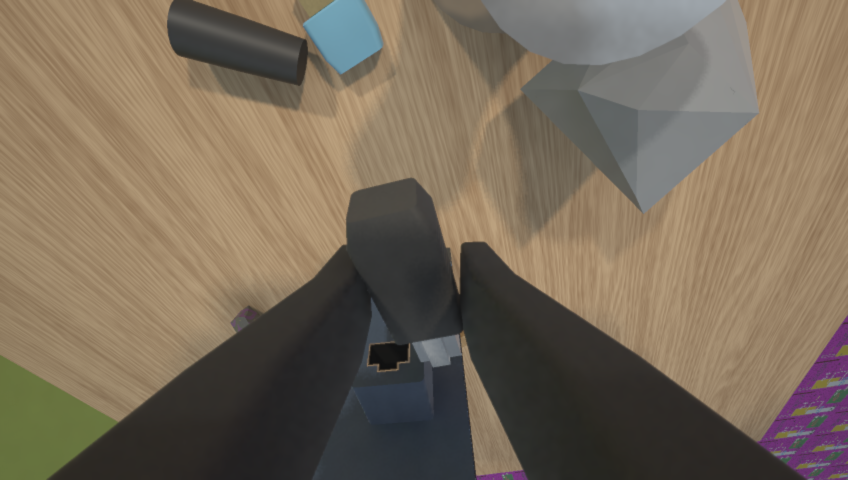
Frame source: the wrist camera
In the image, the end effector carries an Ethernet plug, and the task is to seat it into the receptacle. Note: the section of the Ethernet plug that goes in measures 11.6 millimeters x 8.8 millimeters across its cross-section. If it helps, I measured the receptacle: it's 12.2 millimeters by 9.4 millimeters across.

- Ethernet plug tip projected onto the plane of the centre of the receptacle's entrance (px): (442, 357)
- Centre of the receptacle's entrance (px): (388, 352)

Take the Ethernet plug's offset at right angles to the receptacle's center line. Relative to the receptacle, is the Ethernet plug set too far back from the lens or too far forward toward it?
Too far forward toward the lens, 6.9 mm.

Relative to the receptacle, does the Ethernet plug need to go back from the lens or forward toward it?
Back from the lens, 6.9 mm.

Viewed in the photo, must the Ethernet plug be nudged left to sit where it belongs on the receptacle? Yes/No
Yes

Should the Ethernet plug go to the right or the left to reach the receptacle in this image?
The left

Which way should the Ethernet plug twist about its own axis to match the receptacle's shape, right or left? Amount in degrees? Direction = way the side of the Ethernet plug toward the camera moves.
Left, 1 deg
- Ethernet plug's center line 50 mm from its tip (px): (387, 212)
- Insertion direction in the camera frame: [0.14, 0.77, 0.62]
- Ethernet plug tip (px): (440, 348)

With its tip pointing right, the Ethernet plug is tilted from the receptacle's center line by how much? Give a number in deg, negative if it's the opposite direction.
6
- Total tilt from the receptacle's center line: 6 deg
